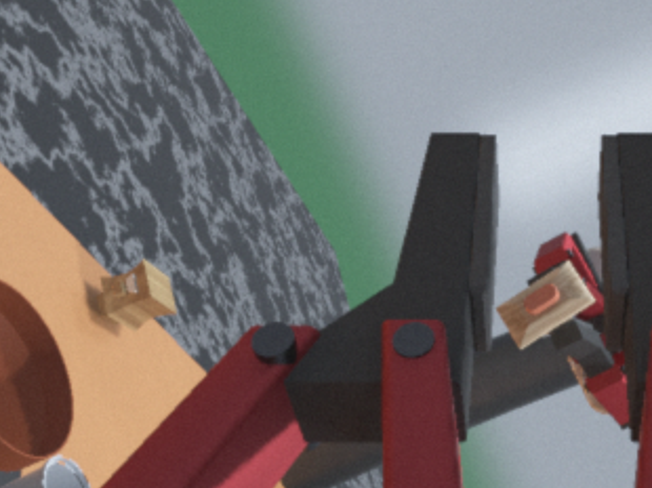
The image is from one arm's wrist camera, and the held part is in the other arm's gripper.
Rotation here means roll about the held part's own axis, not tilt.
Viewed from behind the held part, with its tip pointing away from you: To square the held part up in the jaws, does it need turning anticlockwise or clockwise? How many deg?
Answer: Anticlockwise, 9°

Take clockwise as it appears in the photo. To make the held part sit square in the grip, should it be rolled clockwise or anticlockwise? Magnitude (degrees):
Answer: Clockwise, 9°

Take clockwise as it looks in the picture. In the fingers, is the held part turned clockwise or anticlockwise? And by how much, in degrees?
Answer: Anticlockwise, 9°

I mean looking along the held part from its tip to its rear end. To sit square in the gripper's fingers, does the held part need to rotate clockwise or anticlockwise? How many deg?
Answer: Clockwise, 9°
